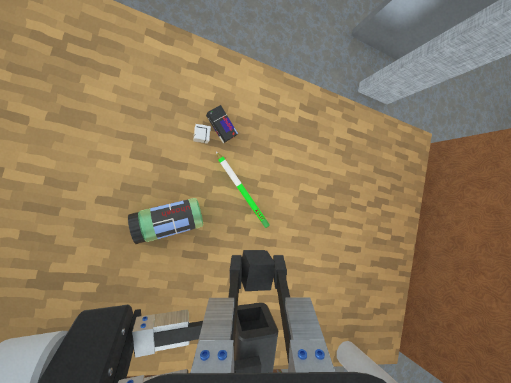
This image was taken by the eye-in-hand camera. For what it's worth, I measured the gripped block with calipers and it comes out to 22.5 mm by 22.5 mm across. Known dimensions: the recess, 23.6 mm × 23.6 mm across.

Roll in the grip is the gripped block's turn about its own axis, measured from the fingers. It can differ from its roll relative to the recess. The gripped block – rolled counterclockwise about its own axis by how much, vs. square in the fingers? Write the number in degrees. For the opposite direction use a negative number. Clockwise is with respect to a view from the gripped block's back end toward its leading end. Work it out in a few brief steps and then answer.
Across its leading end, its midline runs from (242, 283) to (265, 282)
Square in the fingers, that would run from (242, 281) to (266, 284)
So it's rolled about 16° counterclockwise
So: 16
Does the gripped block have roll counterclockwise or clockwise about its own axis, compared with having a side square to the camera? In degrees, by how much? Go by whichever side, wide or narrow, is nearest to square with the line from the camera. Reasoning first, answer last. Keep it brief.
Across its leading end, its midline runs from (242, 283) to (265, 282)
Square to the camera, that would run from (242, 280) to (266, 285)
So it's rolled about 23° counterclockwise
So: Counterclockwise, 23°
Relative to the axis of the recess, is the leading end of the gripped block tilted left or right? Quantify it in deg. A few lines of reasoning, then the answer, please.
Leading end at (254, 282)
20 mm back along its center line: (258, 262)
If it were straight, that would be at (256, 262)
The difference has a component of 1.9 px right
At about 1.18 px/mm, that's 1.9 / 1.18 = 1.6 mm
Its back end leans asin(1.6 / 20) = 5° that way, so its leading end points left
So: Left, 5°
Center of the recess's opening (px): (252, 318)
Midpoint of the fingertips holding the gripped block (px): (257, 264)
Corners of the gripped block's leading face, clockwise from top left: (239, 275), (262, 275), (269, 290), (245, 291)
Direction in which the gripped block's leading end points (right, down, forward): [-0.17, 0.96, 0.23]
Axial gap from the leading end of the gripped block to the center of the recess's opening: 34.1 mm
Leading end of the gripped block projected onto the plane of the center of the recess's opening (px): (251, 315)
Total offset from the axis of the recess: 3.5 mm
